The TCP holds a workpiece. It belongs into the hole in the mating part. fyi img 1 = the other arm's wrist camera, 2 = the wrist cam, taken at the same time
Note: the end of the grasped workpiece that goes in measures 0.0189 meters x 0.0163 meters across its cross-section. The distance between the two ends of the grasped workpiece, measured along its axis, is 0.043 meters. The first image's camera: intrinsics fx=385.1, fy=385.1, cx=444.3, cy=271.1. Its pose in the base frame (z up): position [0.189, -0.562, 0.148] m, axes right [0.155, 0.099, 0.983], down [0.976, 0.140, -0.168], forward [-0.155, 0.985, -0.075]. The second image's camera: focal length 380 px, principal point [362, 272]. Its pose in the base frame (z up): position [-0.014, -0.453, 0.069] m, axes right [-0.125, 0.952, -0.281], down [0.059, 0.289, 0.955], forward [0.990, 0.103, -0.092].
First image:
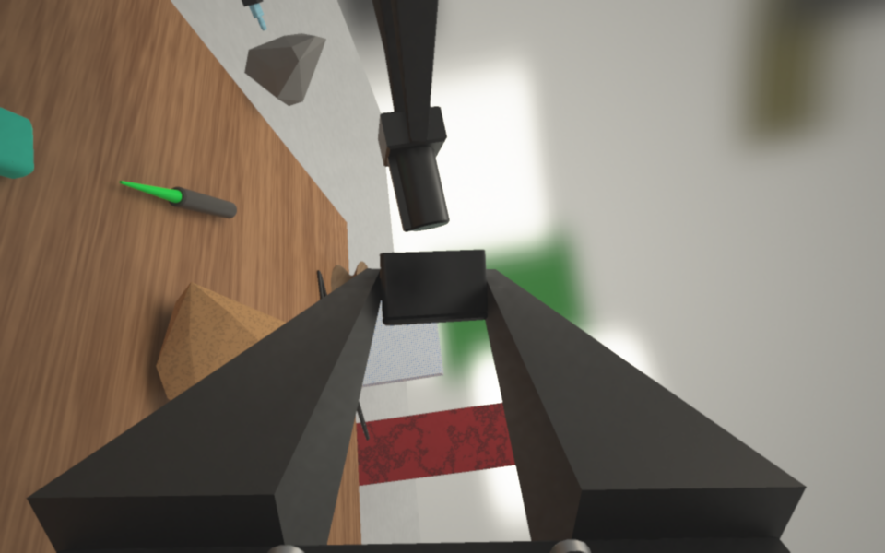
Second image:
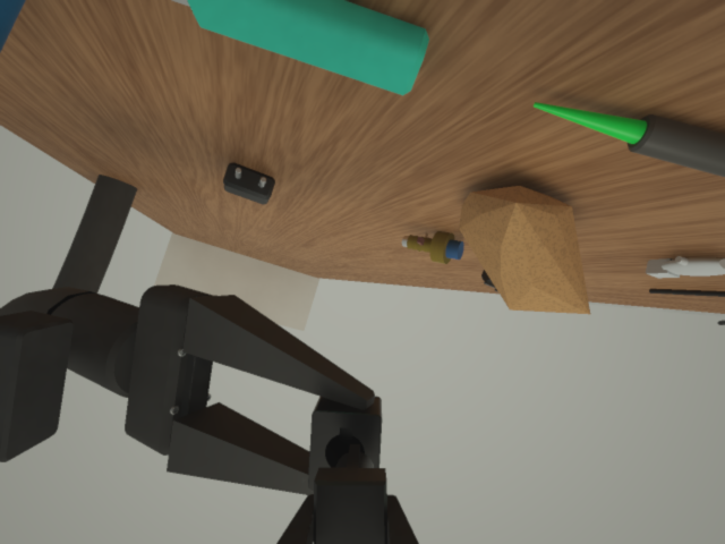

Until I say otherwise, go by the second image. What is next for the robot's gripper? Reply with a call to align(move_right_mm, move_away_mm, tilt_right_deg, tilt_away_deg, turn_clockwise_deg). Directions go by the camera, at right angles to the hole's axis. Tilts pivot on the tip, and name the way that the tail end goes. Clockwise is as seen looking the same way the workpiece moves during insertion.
align(-5.5, -1.1, 0, 10, 3)
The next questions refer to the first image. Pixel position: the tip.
[430, 227]
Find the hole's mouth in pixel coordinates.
[429, 253]
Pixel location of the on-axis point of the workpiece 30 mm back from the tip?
[413, 152]
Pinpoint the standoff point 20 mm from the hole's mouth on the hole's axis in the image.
[426, 200]
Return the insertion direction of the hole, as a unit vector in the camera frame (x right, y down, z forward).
[0.04, 1.00, -0.01]
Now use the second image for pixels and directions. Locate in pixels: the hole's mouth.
[344, 453]
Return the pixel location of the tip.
[355, 471]
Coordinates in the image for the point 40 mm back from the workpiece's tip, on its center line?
[350, 518]
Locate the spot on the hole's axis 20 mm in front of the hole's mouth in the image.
[340, 479]
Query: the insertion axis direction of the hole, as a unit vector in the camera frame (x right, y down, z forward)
[0.04, -0.02, 1.00]
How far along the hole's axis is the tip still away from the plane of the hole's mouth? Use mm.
10.6 mm
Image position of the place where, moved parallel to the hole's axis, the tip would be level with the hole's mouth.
[356, 458]
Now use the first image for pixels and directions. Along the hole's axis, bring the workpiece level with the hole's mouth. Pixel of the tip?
[431, 254]
